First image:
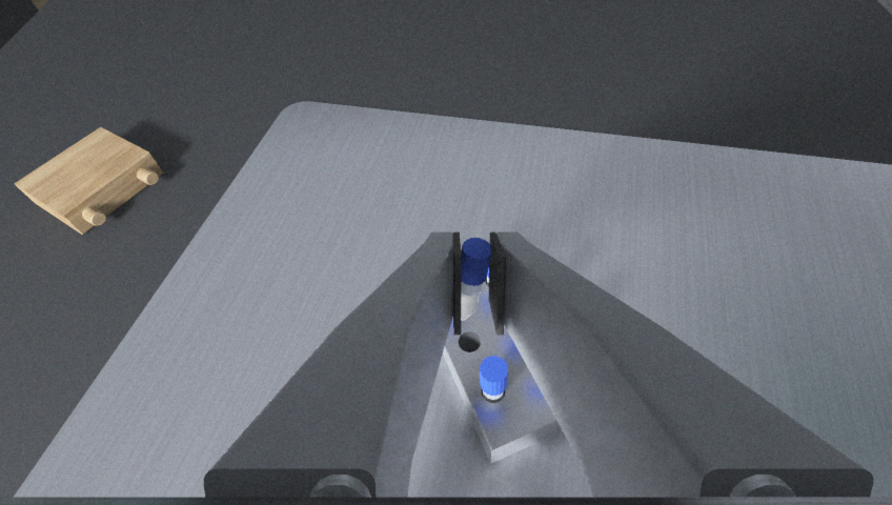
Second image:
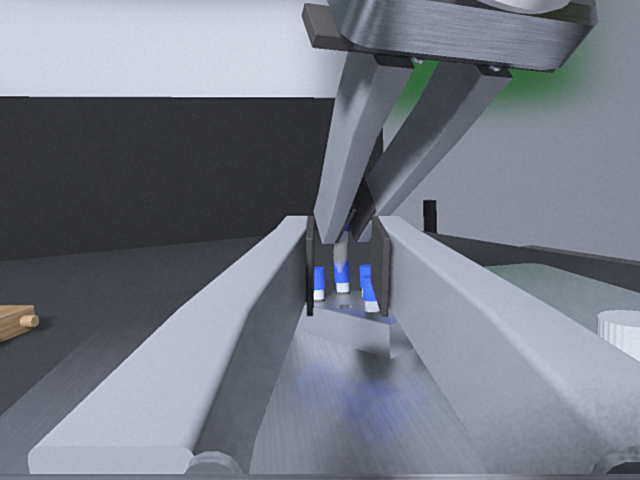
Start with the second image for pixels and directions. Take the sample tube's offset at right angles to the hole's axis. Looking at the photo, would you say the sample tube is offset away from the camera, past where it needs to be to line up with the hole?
No
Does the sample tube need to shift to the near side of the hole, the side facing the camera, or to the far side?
far
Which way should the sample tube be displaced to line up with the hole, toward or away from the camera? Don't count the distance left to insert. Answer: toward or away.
away
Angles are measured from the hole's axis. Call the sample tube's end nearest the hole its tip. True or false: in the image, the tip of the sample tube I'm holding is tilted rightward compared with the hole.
False
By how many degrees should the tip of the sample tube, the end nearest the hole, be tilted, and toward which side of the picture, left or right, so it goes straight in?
5° to the right
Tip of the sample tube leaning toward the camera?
Yes
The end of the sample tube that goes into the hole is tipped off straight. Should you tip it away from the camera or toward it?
away
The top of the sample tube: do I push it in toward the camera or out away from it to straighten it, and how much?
In toward the camera, 12 degrees
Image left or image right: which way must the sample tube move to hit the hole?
Image right
